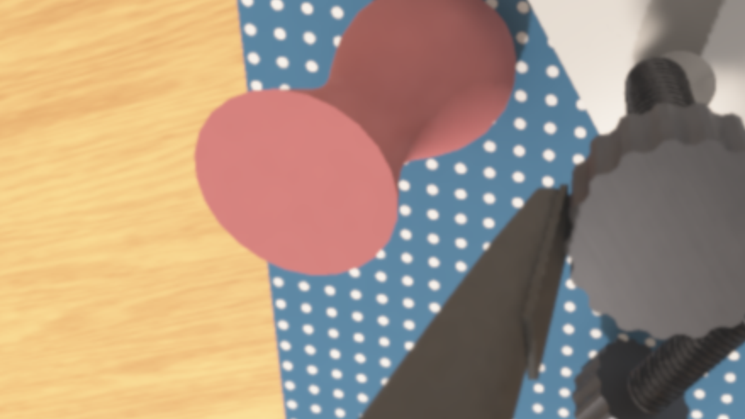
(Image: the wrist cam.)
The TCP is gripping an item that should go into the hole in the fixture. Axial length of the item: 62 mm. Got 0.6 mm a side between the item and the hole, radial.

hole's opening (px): (681, 83)
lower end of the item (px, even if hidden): (656, 85)
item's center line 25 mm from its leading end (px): (665, 135)
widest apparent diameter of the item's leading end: 61 px
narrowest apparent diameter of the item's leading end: 55 px
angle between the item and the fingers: 6°
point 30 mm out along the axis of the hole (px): (665, 141)
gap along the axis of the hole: 3.0 mm
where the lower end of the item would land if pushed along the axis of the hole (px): (658, 80)
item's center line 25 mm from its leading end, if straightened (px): (639, 133)
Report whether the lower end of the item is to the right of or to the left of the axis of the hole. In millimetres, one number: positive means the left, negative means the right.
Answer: 5.5
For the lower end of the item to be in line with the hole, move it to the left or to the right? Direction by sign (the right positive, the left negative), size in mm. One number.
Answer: 5.5
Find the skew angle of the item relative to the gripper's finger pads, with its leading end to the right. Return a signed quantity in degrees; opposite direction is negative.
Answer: -6
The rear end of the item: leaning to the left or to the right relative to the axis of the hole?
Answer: right
